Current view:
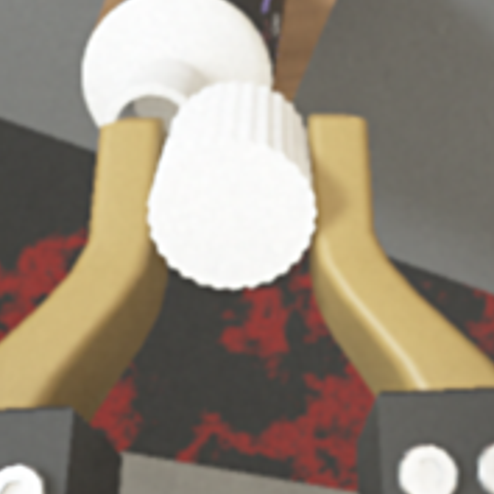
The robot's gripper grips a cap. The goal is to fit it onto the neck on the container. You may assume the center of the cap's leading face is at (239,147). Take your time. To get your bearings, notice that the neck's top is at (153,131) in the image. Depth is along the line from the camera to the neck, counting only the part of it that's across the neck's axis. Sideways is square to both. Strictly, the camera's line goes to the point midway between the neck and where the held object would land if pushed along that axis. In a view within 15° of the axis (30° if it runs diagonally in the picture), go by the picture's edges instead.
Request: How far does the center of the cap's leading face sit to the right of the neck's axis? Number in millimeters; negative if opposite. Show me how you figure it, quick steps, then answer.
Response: Leading end at (239,147), neck at (153,131)
Gap along the axis ≈ 11.3 mm
Pushed straight on, it lands at (245,120)
Its miss has a component of 82.5 px right
Scale that way ≈ 6.46 px/mm
Offset = 82.5 / 6.46 = 12.8 mm
So: +12.8
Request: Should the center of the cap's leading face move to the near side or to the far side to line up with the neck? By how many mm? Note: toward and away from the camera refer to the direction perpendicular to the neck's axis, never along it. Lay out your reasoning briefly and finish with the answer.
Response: Leading end at (239,147), neck at (153,131)
Gap along the axis ≈ 11.3 mm
Pushed straight on, it lands at (245,120)
Its miss has a component of 40.8 px to the near side
Scale that way ≈ 5.97 px/mm
Offset = 40.8 / 5.97 = 6.8 mm
So: 6.8 mm to the far side
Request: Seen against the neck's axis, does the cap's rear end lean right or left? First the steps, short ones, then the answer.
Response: Leading end at (239,147)
20 mm back along its center line: (233,209)
If it were straight, that would be at (225,206)
The difference has a component of 8.3 px right
At about 8.16 px/mm, that's 8.3 / 8.16 = 1.0 mm
Its rear end leans asin(1.0 / 20) = 3° that way, so its leading end points left
So: right
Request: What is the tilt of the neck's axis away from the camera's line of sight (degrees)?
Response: 23
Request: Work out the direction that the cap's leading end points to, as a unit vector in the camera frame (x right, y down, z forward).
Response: [-0.09, -0.32, 0.94]
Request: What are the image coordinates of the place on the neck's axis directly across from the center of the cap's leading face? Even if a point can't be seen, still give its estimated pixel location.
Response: (139,158)
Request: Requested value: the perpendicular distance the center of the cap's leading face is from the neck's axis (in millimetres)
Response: 14.5
